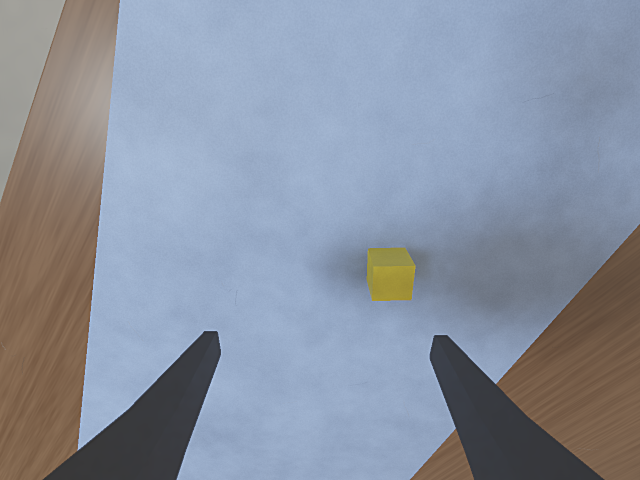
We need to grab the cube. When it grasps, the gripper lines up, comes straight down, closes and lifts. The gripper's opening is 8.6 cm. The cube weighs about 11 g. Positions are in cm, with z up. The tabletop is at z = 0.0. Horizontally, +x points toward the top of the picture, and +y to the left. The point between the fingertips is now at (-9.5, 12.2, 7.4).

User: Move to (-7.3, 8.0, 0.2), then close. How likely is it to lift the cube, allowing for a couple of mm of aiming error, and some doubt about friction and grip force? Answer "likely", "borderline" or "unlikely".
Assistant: unlikely

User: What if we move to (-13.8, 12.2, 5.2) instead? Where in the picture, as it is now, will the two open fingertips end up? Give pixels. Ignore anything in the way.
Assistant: (243, 374) and (405, 376)

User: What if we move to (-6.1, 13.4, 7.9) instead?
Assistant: (166, 278) and (416, 282)

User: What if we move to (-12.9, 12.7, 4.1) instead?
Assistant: (238, 346) and (394, 349)

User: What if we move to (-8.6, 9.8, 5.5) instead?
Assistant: (283, 295) and (474, 298)
